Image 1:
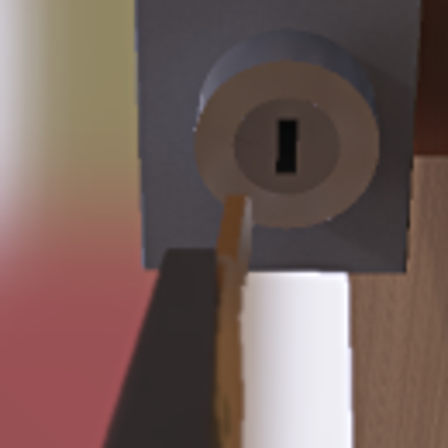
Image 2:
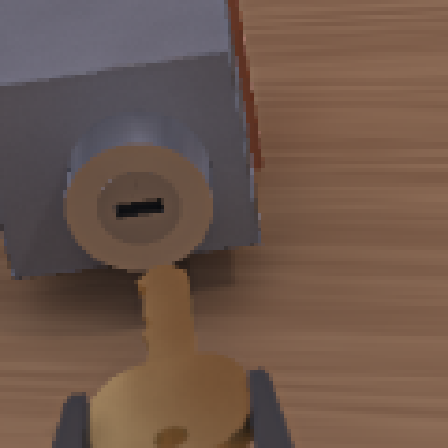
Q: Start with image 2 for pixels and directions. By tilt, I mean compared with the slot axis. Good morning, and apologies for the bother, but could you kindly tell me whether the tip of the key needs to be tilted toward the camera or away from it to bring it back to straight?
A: Toward
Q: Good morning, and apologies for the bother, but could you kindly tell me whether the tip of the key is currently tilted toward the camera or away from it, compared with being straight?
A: Away
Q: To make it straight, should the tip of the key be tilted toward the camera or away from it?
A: The tip should be tilted 2.4° toward the camera.
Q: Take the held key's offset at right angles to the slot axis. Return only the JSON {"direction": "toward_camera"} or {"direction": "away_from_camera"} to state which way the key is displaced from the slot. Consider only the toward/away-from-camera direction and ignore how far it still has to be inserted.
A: {"direction": "toward_camera"}
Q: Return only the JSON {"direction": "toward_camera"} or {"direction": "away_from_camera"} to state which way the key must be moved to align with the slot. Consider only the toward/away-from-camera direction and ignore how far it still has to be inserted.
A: {"direction": "away_from_camera"}
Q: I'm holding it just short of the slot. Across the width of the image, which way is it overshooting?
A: To the right.
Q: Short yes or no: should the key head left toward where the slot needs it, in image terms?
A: Yes
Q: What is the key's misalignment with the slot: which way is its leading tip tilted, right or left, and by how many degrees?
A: Left, 1.6 degrees
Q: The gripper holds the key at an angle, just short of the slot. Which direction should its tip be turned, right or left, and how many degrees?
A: Right, 1.6 degrees
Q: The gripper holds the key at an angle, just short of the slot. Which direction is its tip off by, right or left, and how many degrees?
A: Left, 1.6 degrees
